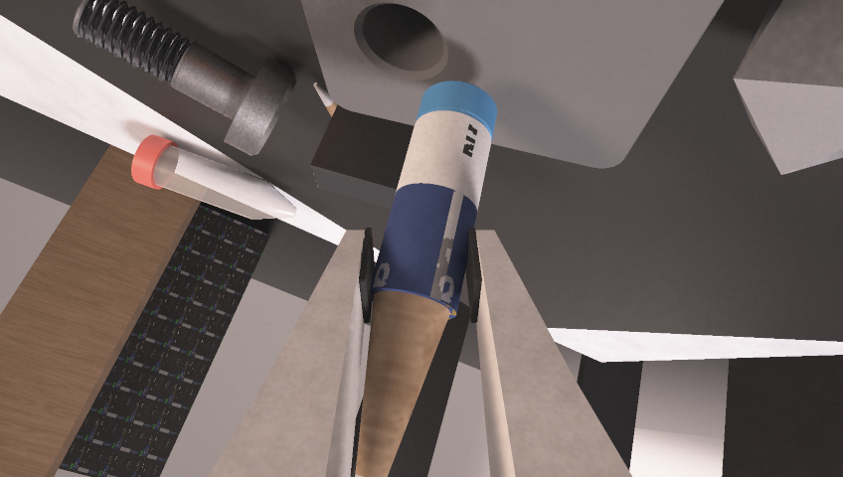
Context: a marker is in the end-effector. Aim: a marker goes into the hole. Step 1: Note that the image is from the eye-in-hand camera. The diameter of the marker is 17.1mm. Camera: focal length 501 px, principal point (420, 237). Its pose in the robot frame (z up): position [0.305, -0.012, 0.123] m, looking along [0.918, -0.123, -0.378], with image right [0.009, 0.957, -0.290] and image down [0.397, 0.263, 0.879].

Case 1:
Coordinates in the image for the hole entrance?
(400, 44)
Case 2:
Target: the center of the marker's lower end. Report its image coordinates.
(459, 104)
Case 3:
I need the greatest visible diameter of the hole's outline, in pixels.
87 px
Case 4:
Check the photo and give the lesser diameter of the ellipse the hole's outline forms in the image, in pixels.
59 px
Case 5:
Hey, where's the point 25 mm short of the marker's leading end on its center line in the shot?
(436, 201)
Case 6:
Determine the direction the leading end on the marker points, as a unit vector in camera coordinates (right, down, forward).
[0.22, -0.89, 0.39]
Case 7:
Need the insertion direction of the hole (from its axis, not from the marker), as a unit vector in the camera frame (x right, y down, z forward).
[0.29, -0.88, 0.38]
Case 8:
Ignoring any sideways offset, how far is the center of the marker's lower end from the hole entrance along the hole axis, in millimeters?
10 mm
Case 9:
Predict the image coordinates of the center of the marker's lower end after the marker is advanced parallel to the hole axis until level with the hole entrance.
(470, 71)
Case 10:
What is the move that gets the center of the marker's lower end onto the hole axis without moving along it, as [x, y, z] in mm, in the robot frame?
[-3.6, -16.8, 0.0]
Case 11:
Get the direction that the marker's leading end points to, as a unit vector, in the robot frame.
[0.00, -0.07, -1.00]
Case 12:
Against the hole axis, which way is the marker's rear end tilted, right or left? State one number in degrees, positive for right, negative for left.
4
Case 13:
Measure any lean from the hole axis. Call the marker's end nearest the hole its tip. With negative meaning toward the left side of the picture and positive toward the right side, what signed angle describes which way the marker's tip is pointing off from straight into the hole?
-4°
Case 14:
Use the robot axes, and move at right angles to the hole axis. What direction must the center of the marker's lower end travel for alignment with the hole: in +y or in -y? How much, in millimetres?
-y, 17 mm
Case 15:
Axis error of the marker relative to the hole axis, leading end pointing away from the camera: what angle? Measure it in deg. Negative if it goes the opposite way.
1
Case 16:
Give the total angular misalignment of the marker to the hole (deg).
4°
